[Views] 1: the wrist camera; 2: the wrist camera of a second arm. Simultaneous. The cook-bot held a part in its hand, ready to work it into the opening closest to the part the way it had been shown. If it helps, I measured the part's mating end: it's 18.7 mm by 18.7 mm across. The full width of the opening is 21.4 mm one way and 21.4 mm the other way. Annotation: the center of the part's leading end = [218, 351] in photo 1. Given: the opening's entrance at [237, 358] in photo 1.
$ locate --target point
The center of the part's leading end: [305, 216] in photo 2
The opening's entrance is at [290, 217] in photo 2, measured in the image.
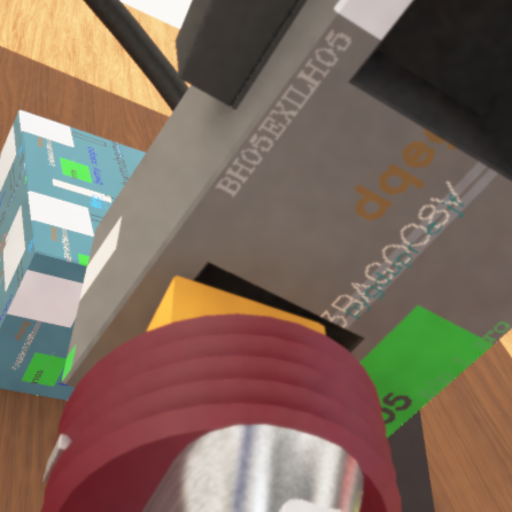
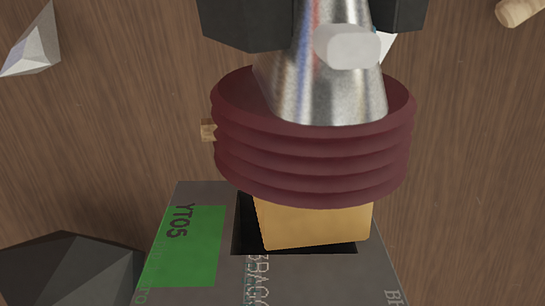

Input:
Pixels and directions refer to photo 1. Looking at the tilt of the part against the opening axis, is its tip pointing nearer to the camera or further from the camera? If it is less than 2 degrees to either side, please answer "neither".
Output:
neither
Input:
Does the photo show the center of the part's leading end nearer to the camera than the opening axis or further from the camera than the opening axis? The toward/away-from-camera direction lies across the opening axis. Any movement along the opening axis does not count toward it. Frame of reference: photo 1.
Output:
Nearer
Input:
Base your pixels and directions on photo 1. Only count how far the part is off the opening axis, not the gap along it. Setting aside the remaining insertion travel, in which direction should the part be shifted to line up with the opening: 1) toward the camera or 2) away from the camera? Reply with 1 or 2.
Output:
2
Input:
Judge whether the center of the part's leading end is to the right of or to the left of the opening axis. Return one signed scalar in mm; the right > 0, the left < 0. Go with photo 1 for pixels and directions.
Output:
-2
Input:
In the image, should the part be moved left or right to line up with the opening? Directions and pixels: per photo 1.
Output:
Right
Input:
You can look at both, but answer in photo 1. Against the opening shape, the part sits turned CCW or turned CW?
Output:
CCW
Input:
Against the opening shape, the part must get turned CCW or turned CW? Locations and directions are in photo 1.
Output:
CW
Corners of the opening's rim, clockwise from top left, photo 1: [208, 264], [361, 338], [262, 437], [119, 377]
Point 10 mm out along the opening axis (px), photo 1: [239, 423]
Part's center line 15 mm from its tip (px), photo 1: [217, 451]
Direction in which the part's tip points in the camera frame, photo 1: [0.00, -0.57, 0.82]
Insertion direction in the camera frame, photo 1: [0.00, -0.58, 0.81]
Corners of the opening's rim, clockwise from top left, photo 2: [239, 190], [337, 189], [356, 252], [232, 254]
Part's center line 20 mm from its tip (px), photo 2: [308, 121]
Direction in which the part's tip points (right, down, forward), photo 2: [0.00, 0.90, 0.44]
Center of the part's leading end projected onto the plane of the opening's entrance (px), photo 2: [305, 217]
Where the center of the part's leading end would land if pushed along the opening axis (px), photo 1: [218, 349]
